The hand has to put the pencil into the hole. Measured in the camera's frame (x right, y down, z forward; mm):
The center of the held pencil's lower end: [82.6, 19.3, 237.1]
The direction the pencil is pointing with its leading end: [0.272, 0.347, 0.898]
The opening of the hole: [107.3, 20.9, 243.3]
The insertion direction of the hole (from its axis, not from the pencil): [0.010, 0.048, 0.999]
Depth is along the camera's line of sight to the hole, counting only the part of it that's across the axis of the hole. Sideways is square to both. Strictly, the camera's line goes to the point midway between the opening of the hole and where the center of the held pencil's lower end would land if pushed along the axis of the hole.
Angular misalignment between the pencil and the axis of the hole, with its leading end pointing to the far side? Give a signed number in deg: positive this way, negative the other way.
17.6

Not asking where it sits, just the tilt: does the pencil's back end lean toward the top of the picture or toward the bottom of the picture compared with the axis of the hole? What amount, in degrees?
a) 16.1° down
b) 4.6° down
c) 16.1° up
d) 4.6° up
c

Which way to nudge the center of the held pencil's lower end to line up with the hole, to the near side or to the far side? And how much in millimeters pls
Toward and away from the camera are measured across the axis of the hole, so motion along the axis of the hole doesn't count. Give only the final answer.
24.6 mm to the far side
